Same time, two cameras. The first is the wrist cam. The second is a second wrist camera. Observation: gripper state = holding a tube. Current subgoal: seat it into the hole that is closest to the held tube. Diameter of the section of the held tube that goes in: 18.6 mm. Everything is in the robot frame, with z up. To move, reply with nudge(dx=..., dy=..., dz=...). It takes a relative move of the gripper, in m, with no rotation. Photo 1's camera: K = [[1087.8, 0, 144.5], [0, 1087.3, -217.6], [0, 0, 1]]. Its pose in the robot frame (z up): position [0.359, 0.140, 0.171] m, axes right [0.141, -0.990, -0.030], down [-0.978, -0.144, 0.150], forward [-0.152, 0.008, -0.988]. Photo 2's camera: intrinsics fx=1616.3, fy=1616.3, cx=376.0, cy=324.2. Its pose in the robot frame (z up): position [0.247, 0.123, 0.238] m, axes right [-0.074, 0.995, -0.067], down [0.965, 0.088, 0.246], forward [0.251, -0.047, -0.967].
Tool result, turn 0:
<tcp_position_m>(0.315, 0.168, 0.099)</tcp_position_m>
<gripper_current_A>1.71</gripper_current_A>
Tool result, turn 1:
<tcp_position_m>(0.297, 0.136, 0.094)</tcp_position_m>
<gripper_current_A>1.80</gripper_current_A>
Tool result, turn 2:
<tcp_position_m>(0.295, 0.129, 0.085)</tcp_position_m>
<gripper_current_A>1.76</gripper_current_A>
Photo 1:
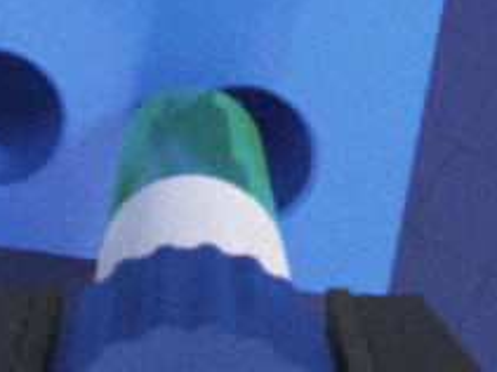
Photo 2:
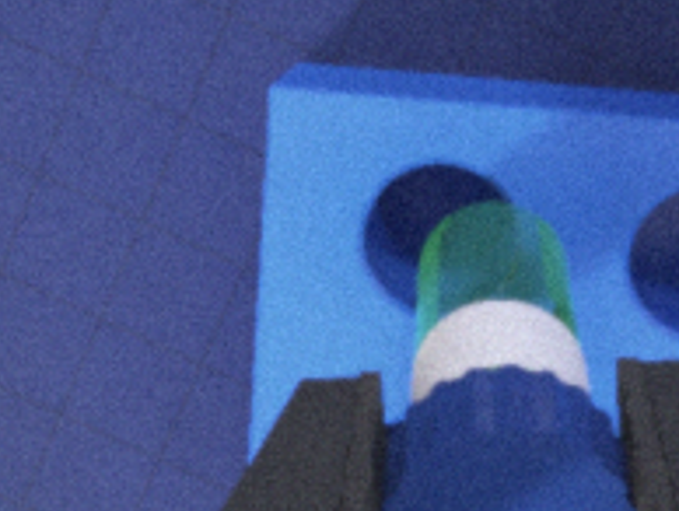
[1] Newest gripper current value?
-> 1.76 A
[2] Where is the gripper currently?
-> (0.295, 0.129, 0.085)
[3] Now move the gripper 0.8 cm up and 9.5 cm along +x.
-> nudge(dx=0.095, dy=0.000, dz=0.008)
